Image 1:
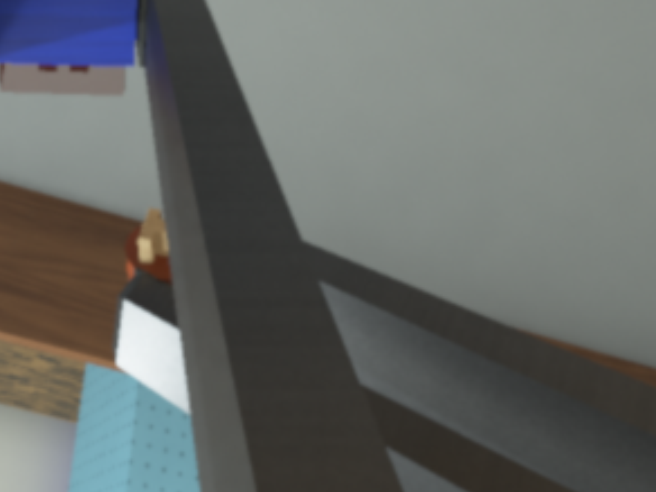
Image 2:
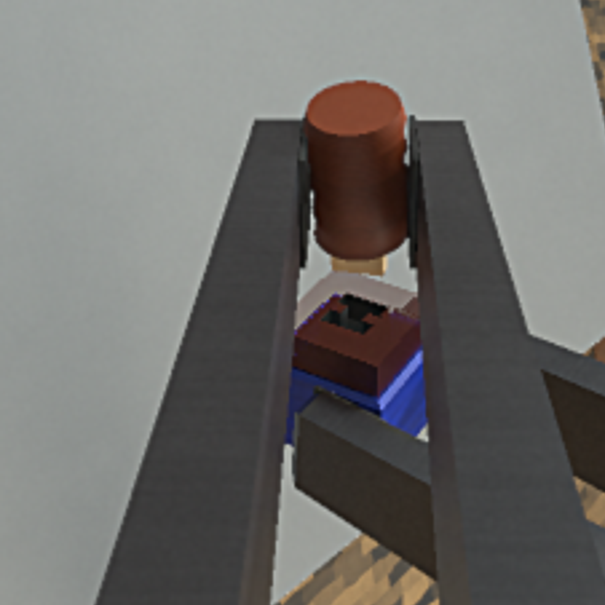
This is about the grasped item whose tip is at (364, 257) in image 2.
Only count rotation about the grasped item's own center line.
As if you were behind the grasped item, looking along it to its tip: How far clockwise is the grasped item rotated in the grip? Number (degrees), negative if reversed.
14
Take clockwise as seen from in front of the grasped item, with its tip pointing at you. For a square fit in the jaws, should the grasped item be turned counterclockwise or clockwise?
Clockwise
